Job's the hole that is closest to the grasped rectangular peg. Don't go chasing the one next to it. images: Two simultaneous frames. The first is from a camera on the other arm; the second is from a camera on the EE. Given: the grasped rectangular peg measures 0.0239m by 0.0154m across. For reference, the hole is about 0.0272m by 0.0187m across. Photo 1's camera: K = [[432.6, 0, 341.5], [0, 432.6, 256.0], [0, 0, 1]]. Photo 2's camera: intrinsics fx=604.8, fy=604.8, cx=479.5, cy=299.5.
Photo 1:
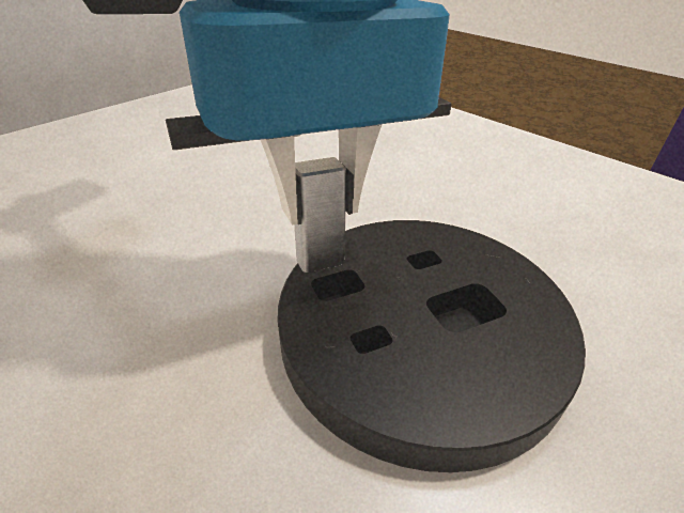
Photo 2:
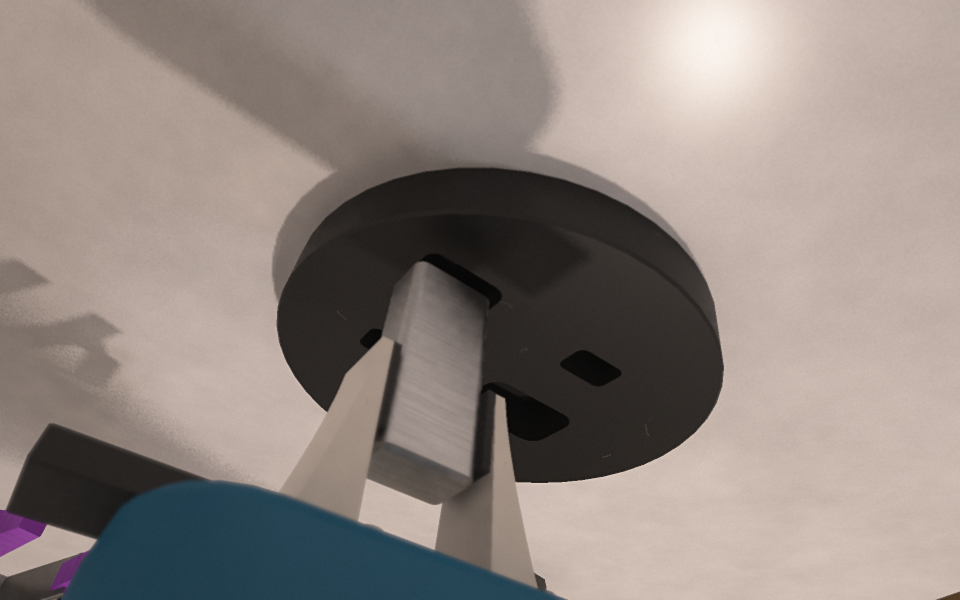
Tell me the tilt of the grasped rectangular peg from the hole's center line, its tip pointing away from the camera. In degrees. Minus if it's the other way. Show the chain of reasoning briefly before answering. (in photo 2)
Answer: If it were straight, the grasped rectangular peg would be seen about 49° from end-on
It's seen about 45° from end-on
Its rear end leans 49 - 45 = 4° closer to the camera, so its tip points farther from the camera
Final answer: 4

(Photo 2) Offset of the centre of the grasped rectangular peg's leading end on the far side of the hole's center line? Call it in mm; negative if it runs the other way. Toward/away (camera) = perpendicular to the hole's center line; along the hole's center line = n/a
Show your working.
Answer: Photo 2: tip at [442, 292], hole at [453, 288]
Photo 1: tip at [320, 262], hole at [337, 284]
Let g be the gap along the axis, d the offset away from photo 2's camera, and s the offset to the right in photo 2
s ≈ -2.9 mm
In photo 2 it looks 2.0 mm out along the axis: 0.74 g + 0.67 d + 0.01 s = 2.0
In photo 1 it looks 12.0 mm out along the axis: 0.72 g - 0.47 d + 0.51 s = 12.0
Solving: g = 12.0 mm, d = -10.3 mm
Final answer: -10.3

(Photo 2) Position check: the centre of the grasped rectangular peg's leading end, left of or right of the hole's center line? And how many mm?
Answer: 2.9 mm left

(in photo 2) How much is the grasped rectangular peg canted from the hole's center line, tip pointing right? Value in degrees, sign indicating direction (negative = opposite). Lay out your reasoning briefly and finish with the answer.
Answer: Tip at [442, 292]
50 mm back along its center line: [414, 454]
If it were straight, that would be at [399, 458]
The difference has a component of 14.1 px right
At about 4.61 px/mm, that's 14.1 / 4.61 = 3.1 mm
Its rear end leans asin(3.1 / 50) = 4° that way, so its tip points left
Final answer: -4

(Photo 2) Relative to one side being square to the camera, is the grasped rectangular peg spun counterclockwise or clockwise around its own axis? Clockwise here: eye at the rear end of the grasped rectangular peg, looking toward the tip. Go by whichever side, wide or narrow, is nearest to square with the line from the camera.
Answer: clockwise
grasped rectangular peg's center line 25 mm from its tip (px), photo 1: [319, 222]
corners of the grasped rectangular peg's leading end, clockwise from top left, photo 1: [297, 260], [334, 251], [343, 264], [305, 273]
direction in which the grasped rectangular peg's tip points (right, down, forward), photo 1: [-0.01, 0.82, 0.57]
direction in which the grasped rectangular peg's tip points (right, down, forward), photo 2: [0.07, -0.71, 0.71]
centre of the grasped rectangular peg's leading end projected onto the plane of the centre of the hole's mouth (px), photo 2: [449, 262]
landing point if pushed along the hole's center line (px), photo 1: [321, 278]

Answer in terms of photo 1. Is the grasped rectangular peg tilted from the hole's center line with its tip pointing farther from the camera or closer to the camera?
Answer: closer

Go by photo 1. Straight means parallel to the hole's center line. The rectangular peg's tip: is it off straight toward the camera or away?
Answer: Toward, by 5°.
